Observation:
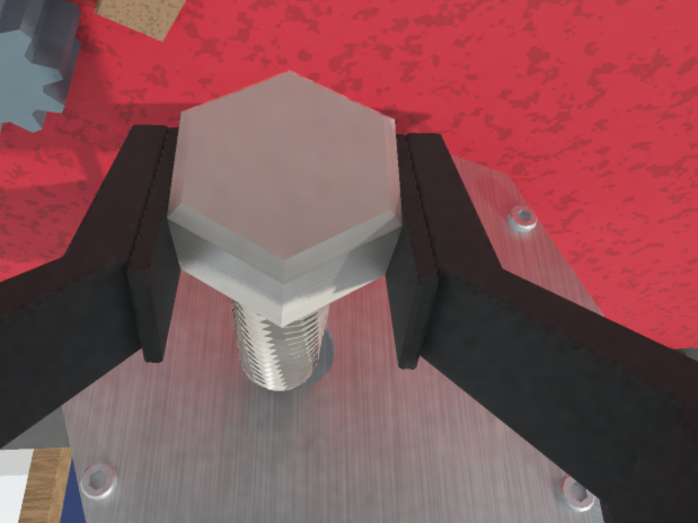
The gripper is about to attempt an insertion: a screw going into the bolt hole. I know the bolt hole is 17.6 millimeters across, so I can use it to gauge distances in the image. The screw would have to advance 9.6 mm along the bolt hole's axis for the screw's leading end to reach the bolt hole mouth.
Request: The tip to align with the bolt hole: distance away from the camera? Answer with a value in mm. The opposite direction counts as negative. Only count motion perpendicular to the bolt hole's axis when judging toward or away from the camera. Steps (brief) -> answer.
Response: Tip at (278, 352), bolt hole at (293, 348)
Gap along the axis ≈ 9.6 mm
Pushed straight in, it lands at (278, 367)
Its miss has a component of 20.1 px closer to the camera
Scale that way ≈ 4.56 px/mm
Offset = 20.1 / 4.56 = 4.4 mm
Answer: 4.4
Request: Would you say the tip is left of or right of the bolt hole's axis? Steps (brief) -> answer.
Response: Tip at (278, 352), bolt hole at (293, 348)
Gap along the axis ≈ 9.6 mm
Pushed straight in, it lands at (278, 367)
Its miss has a component of 13.8 px left
Scale that way ≈ 4.72 px/mm
Offset = 13.8 / 4.72 = 2.9 mm
Answer: Left
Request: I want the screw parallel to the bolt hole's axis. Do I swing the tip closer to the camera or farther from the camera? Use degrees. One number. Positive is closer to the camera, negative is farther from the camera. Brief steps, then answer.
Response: Tip at (278, 352)
50 mm back along its center line: (284, 225)
If it were straight, that would be at (282, 222)
The difference has a component of 3.2 px closer to the camera
At about 6.64 px/mm, that's 3.2 / 6.64 = 0.5 mm
Its back end leans asin(0.5 / 50) = 1° that way, so its tip points farther from the camera
Answer: 1
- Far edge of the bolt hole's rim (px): (295, 310)
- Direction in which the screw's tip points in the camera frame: [-0.03, 0.50, 0.86]
